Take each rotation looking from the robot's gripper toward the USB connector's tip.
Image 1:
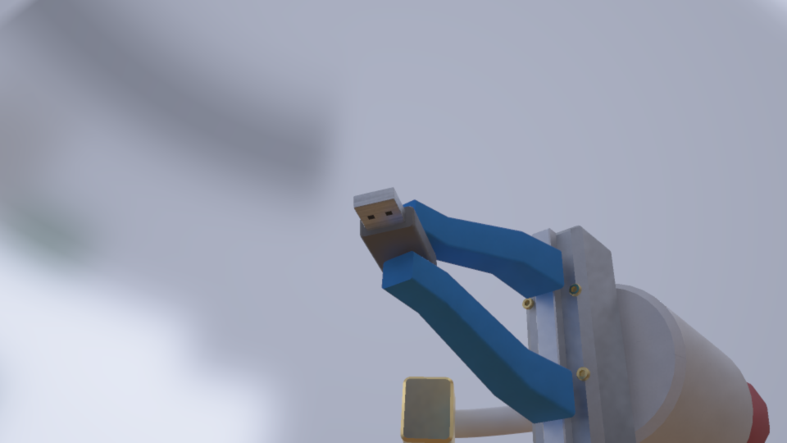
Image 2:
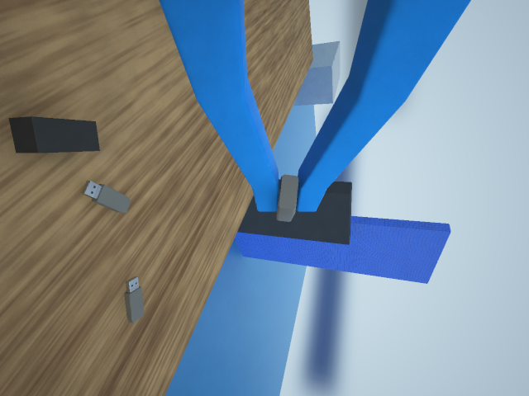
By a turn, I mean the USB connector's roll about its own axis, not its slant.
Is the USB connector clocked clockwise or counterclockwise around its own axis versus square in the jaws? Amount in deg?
Clockwise, 7 degrees
